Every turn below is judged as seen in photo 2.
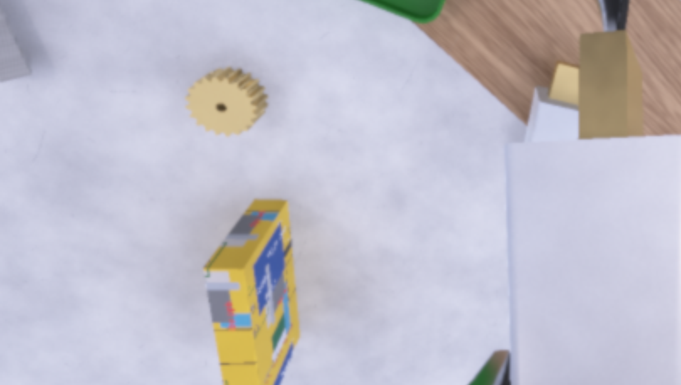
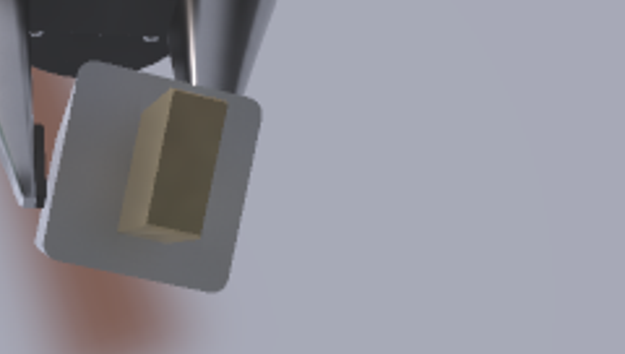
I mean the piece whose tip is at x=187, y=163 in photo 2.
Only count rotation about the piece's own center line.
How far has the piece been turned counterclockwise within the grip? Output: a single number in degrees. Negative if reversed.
-11

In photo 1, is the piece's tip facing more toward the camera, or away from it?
away

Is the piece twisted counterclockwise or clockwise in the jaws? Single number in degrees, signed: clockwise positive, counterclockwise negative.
11
